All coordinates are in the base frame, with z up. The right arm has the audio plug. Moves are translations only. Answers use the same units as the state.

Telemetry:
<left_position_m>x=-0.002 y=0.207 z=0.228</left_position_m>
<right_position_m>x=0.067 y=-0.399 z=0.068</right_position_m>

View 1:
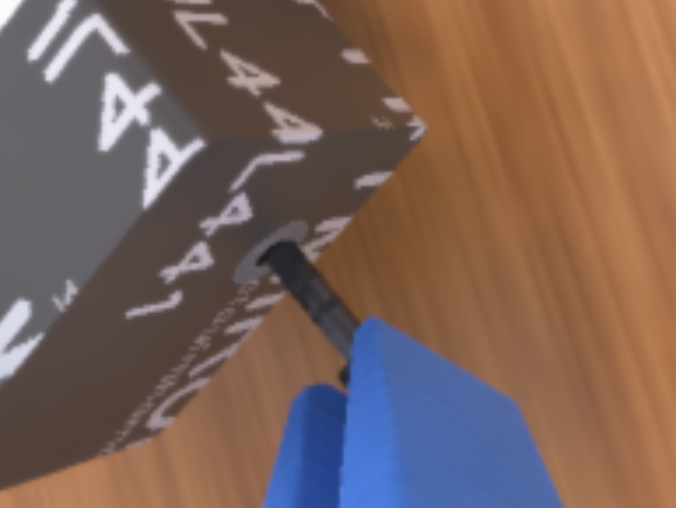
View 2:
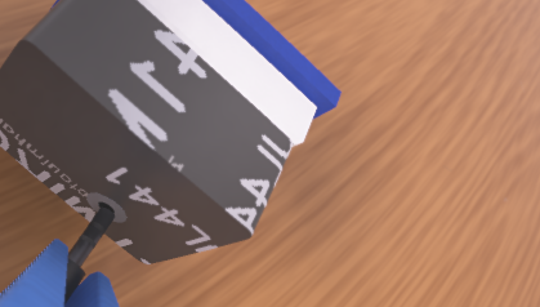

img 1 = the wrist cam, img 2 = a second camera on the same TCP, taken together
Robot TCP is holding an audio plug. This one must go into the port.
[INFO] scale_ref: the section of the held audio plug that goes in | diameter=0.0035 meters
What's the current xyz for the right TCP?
x=0.067 y=-0.399 z=0.068
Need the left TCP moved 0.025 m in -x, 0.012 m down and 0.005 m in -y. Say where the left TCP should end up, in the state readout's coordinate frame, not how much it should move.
x=-0.027 y=0.202 z=0.216
